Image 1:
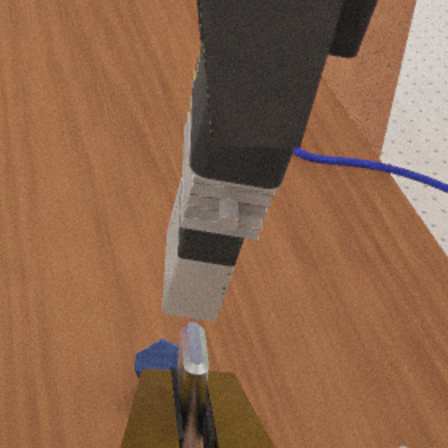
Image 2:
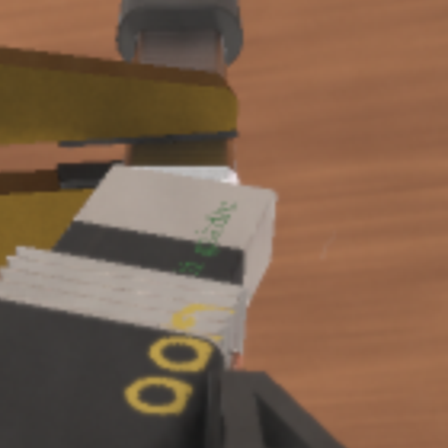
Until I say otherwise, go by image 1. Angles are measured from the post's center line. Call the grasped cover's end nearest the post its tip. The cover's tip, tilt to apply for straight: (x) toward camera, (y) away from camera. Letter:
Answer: x
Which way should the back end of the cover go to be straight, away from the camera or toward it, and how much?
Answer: Away from the camera, 16 degrees.
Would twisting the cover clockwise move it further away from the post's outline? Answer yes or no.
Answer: Yes
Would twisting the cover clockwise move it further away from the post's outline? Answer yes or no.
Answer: Yes
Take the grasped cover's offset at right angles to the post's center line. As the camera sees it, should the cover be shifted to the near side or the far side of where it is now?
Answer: the near side
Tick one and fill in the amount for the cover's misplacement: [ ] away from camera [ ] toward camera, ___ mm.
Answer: Away from camera, 1.2 mm
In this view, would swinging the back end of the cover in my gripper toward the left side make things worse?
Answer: No
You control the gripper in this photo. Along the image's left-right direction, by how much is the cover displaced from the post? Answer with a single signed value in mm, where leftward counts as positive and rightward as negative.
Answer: +2.0 mm
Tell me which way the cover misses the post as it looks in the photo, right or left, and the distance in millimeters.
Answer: Left, 2.0 millimeters
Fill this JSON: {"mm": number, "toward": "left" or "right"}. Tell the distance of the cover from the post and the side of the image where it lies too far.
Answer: {"mm": 2.0, "toward": "left"}
